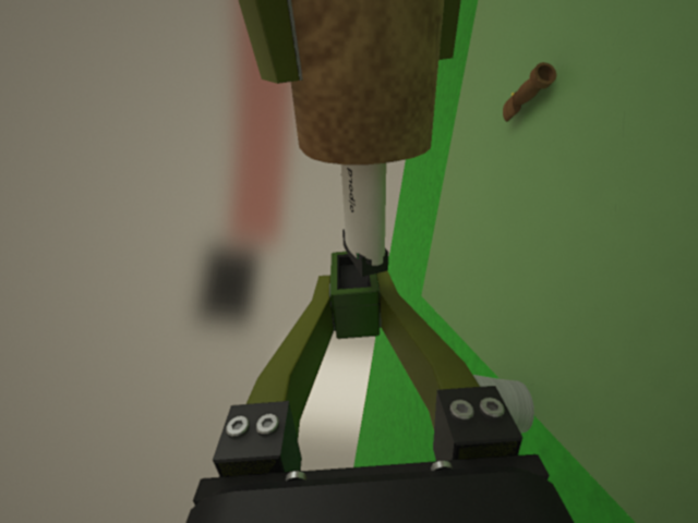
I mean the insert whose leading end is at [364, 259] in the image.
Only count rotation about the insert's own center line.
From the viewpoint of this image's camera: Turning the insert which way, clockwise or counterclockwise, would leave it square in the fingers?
Counterclockwise

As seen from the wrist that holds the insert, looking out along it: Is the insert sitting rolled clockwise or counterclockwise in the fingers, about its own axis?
Clockwise

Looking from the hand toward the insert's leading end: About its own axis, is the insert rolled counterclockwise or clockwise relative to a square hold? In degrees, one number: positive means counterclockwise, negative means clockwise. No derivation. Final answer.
-6.6
